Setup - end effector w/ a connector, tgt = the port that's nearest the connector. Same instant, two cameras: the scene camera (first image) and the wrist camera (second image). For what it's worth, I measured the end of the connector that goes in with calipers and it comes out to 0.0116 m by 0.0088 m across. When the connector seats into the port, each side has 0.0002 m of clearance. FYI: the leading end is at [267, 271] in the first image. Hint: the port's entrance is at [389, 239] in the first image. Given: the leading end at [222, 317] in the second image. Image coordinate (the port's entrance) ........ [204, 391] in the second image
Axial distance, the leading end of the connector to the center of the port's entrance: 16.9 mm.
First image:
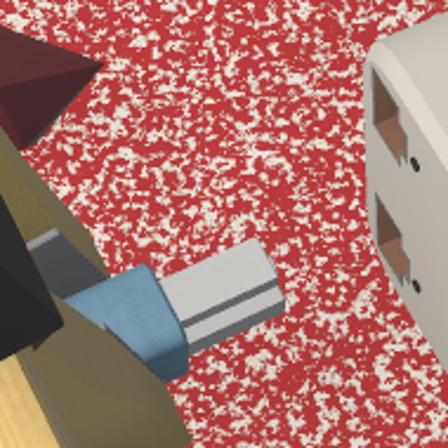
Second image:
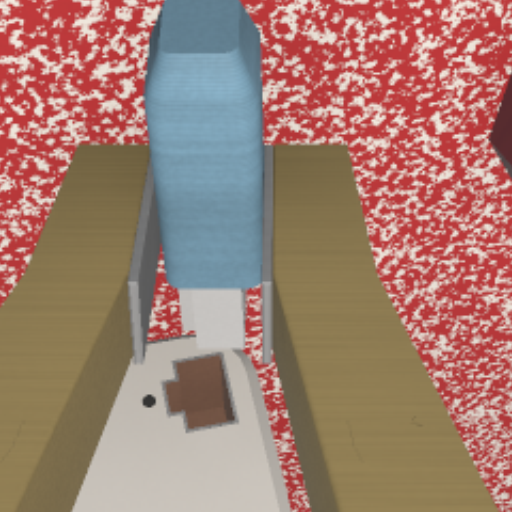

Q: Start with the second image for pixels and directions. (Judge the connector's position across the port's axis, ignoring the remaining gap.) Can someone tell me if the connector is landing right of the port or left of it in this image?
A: It's landing right of it.
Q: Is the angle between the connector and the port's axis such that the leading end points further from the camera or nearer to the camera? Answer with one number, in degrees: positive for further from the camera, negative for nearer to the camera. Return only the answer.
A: -3
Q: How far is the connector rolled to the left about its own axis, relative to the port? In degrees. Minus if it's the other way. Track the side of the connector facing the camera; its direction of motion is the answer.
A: 12
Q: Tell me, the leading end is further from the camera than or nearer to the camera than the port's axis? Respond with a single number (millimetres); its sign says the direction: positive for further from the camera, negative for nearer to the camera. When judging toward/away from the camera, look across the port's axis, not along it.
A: 1
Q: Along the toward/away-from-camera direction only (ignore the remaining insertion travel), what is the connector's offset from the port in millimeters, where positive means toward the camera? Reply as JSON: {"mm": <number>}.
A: {"mm": -1}
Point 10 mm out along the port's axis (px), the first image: [324, 267]
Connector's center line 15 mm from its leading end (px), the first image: [169, 317]
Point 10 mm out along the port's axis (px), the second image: [201, 354]
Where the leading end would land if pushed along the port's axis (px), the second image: [226, 382]
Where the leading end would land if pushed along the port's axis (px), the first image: [377, 224]
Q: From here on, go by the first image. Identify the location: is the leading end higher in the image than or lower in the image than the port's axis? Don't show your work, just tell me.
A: Higher
